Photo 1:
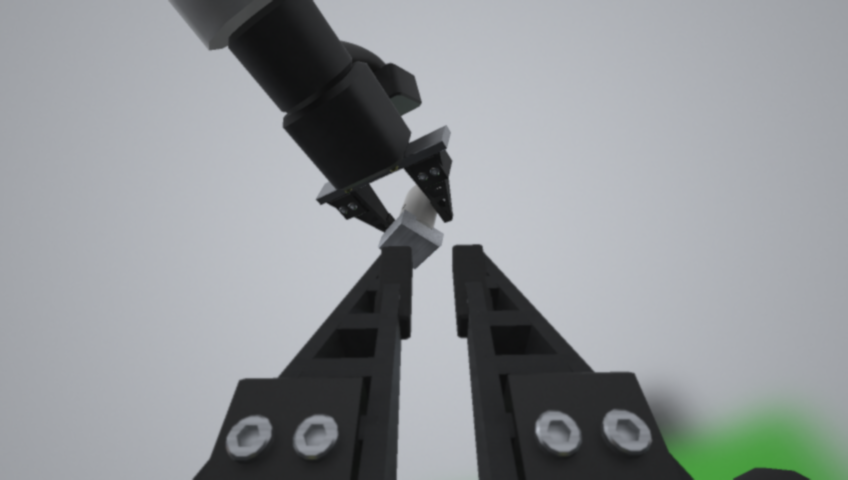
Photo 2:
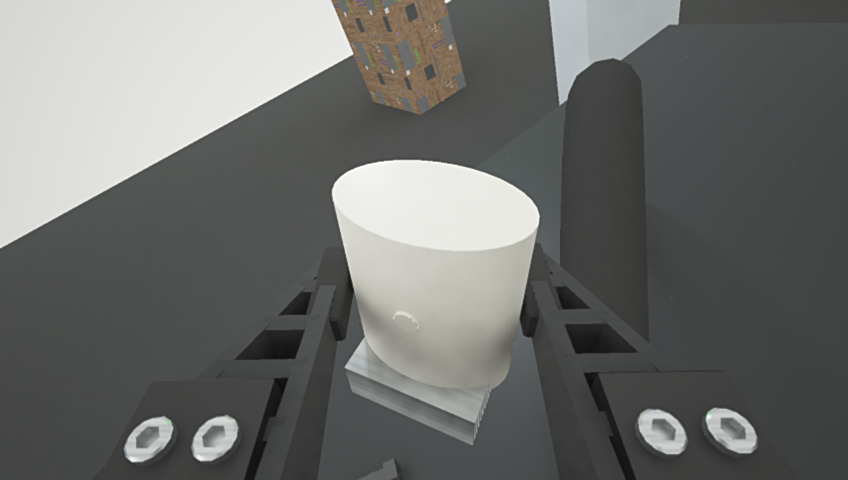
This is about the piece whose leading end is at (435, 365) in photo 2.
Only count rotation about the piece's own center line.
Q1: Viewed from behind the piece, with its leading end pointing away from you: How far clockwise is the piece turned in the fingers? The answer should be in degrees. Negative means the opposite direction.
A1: 25
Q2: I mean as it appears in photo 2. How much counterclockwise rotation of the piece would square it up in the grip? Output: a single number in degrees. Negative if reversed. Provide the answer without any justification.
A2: 25
